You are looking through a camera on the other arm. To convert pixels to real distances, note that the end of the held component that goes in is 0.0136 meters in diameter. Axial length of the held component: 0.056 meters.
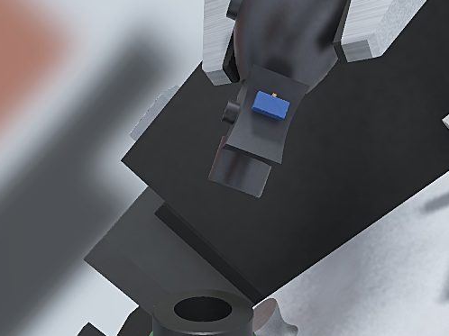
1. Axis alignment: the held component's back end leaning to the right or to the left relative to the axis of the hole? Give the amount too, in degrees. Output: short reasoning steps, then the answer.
Tip at x=233, y=189
30 mm back along its center line: x=277, y=66
If it were straight, that would be at x=237, y=54
The difference has a component of 41.7 px to the right
At about 4.39 px/mm, that's 41.7 / 4.39 = 9.5 mm
Its back end leans asin(9.5 / 30) = 18° that way, so its tip points to the left
Final answer: Right, 18°
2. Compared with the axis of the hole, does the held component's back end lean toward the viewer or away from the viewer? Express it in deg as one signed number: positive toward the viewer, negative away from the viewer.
-10
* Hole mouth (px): x=203, y=308
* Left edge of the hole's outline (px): x=174, y=307
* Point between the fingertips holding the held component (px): x=280, y=66
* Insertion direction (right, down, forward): [-0.01, 0.95, 0.32]
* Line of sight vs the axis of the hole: 64°
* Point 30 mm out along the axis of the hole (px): x=203, y=196
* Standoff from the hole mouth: 31.8 mm
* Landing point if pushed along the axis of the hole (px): x=230, y=307
